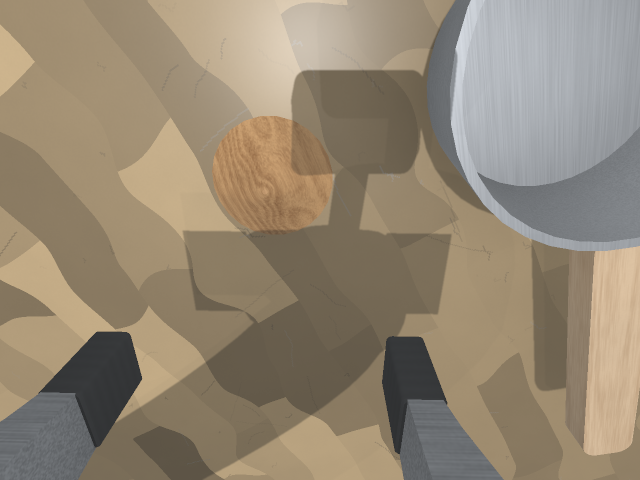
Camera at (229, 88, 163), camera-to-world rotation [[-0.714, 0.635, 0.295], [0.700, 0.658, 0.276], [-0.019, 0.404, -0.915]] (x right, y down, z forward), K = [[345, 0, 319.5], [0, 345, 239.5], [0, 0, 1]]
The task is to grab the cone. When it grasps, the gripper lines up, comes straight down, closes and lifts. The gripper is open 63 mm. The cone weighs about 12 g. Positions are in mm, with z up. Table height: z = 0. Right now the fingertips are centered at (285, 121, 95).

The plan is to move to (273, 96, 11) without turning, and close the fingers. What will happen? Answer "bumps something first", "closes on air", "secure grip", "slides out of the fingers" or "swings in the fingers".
slides out of the fingers

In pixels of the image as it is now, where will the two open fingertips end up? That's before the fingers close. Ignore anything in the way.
(199, 177) and (339, 178)

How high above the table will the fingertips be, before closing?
11 mm

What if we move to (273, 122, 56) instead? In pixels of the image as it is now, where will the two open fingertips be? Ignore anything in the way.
(216, 260) and (397, 263)
